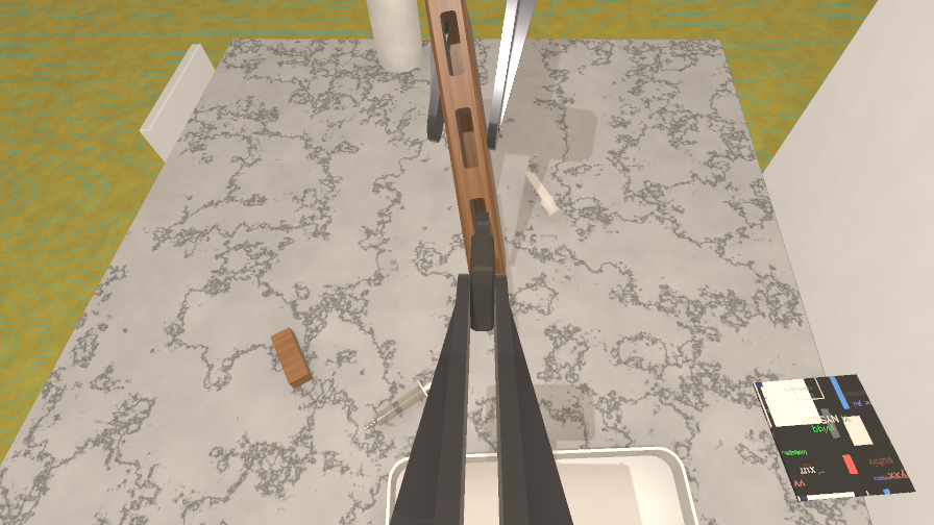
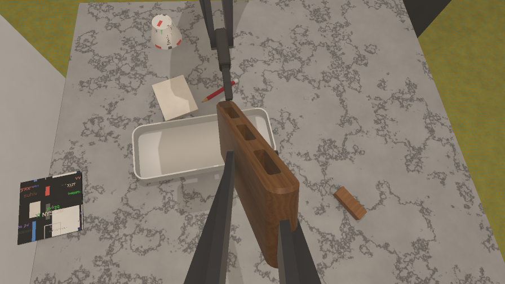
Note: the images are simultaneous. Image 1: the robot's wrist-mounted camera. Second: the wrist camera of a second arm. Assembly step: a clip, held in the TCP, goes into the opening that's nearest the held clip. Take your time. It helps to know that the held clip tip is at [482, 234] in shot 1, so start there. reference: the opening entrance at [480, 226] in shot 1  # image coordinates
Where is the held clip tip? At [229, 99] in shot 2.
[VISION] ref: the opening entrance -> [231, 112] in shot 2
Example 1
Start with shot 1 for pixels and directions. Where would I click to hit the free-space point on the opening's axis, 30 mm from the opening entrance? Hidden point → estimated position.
[476, 236]
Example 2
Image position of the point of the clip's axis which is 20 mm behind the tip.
[482, 260]
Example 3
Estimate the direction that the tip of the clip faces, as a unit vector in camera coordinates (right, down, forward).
[0.03, -0.54, 0.84]
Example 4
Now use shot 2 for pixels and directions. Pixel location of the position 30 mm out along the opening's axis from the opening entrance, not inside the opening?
[228, 70]
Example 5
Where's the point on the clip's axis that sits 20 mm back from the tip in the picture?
[225, 71]
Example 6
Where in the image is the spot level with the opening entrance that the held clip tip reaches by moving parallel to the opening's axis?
[230, 111]
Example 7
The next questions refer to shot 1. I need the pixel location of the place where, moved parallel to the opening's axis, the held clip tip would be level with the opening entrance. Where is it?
[483, 231]
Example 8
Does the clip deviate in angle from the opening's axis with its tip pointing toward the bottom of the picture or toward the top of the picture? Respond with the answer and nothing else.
up
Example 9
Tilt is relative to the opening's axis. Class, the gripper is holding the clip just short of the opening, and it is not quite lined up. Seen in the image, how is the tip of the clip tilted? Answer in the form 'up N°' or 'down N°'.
up 21°
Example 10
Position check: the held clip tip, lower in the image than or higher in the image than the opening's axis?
lower
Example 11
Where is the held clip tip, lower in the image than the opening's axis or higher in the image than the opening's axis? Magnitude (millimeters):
2.2 mm lower
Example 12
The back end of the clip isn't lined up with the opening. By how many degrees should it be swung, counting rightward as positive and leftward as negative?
-3°
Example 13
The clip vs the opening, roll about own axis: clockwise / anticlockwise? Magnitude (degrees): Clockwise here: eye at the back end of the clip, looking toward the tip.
9 deg clockwise
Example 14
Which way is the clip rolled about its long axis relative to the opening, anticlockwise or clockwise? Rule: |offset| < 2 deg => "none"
clockwise
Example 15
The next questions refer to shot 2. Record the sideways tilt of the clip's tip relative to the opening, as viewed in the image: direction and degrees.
Right, 3°
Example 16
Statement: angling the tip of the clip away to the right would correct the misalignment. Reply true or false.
false
